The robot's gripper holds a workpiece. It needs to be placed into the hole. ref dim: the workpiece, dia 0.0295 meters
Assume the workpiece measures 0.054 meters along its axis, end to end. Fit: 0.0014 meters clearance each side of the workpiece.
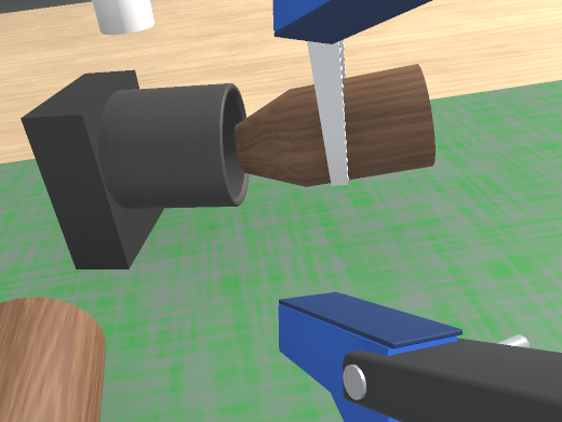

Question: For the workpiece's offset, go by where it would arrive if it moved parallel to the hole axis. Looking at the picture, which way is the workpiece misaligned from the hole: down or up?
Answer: Down
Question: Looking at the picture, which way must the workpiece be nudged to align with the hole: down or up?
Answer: Up
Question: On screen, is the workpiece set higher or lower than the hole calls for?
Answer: lower
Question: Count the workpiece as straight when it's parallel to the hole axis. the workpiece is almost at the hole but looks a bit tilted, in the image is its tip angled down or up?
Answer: its tip is angled down.
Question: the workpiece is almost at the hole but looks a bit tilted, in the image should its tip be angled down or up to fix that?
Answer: its tip should be angled up.
